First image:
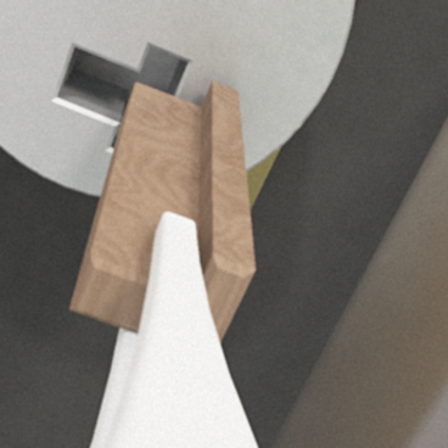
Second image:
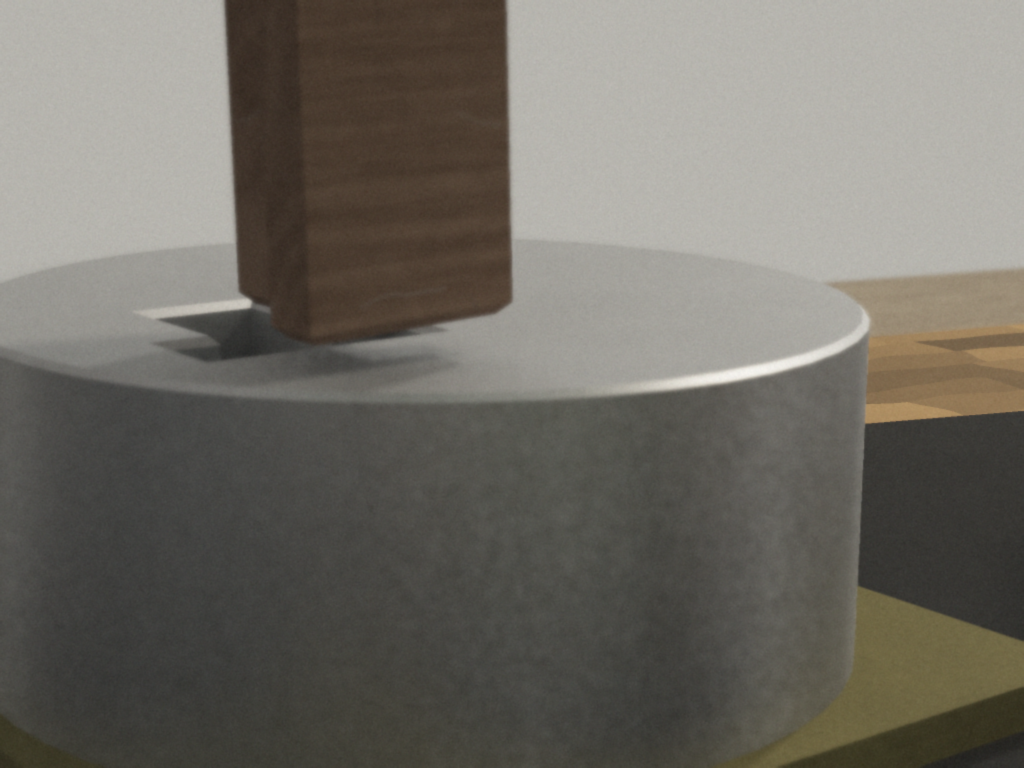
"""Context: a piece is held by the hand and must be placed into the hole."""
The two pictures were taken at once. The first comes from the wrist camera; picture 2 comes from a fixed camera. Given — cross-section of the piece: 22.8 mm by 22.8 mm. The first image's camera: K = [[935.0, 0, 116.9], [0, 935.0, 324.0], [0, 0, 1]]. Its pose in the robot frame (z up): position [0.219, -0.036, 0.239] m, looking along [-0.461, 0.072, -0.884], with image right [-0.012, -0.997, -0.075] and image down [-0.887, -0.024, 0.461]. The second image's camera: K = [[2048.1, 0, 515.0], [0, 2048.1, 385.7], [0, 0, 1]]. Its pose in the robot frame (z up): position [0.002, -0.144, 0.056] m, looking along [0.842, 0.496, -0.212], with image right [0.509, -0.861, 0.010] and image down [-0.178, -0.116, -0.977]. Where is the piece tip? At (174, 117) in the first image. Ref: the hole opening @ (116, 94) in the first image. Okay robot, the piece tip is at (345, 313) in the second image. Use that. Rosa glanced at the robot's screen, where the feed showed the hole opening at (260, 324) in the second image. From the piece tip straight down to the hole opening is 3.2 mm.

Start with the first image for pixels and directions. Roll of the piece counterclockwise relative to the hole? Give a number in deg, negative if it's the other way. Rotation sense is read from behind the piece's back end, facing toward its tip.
1
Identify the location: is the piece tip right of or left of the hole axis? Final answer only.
Right
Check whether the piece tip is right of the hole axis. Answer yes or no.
Yes
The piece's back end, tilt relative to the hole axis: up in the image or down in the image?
Down
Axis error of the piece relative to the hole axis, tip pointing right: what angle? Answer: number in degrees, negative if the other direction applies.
1
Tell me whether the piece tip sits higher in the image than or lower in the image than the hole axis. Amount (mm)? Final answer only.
Lower, 4.4 mm
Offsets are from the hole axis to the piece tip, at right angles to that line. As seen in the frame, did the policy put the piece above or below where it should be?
Below
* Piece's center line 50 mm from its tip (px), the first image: (165, 196)
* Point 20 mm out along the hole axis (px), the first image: (109, 116)
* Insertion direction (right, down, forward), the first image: [0.07, -0.46, 0.88]
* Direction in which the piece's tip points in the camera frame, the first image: [0.09, -0.49, 0.87]
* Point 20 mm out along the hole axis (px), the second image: (256, 126)
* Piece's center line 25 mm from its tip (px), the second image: (335, 49)
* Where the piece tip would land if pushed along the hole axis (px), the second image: (345, 345)
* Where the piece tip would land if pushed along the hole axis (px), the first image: (174, 113)
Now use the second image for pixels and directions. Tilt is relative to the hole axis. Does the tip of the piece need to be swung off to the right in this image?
No.
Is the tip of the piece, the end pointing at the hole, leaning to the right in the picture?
Yes
